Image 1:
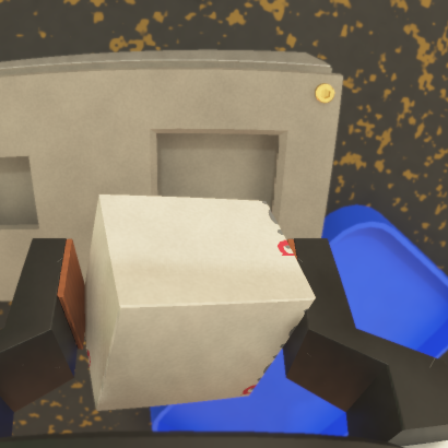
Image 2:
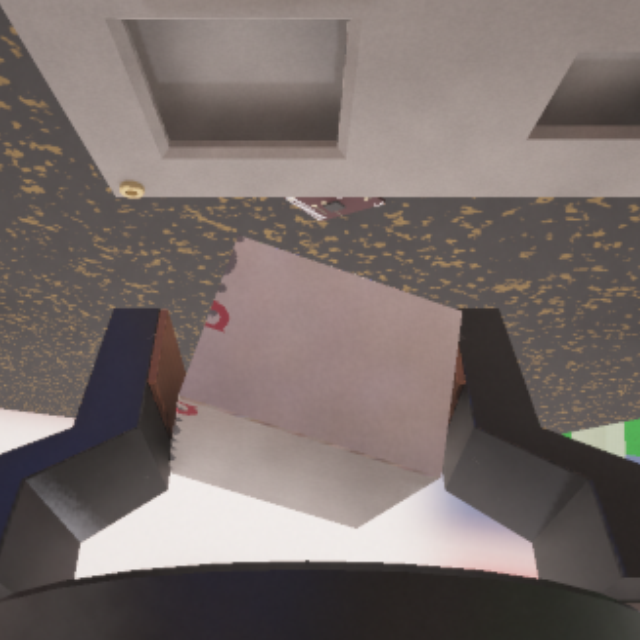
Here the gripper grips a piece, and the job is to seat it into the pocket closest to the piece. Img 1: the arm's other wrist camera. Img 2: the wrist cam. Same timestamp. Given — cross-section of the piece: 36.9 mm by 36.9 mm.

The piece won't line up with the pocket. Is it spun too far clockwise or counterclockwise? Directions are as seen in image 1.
It's spun 12° too far clockwise.
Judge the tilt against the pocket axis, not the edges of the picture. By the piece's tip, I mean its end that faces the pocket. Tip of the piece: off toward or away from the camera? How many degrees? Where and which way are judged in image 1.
Toward, 16°
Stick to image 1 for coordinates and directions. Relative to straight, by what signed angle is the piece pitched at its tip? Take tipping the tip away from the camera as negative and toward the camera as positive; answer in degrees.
+16°
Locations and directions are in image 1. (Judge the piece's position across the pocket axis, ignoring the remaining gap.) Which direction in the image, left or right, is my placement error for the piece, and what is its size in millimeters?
Left, 14.3 mm
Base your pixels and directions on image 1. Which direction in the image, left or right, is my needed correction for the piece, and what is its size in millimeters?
Right, 14.3 mm
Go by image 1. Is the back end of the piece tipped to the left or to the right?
right
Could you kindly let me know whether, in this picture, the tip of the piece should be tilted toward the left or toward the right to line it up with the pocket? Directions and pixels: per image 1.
The tip should be tilted toward the right.
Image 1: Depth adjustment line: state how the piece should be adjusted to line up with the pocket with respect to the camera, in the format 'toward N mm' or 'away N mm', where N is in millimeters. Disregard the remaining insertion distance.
away 5.0 mm
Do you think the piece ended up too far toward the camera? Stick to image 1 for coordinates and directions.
Yes
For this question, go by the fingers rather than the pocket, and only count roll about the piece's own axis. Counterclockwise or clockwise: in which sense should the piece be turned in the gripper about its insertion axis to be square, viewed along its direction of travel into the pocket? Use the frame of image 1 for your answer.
Counterclockwise
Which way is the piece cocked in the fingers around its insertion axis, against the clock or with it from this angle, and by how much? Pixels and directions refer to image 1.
With the clock, 14°
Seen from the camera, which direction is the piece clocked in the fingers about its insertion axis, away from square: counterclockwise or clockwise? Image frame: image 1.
clockwise
